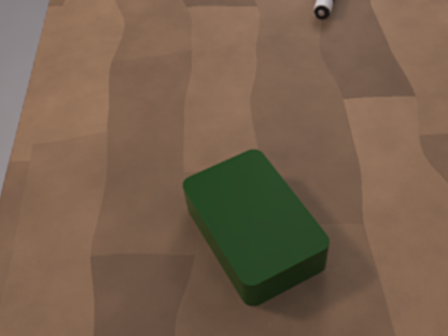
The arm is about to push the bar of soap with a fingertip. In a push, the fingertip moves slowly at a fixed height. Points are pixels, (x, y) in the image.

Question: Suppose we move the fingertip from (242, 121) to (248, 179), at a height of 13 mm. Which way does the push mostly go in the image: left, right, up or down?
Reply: down

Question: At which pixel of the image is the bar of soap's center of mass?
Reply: (253, 223)

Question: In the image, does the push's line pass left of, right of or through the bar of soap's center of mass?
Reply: Through it

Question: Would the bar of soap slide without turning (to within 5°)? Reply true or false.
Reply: true
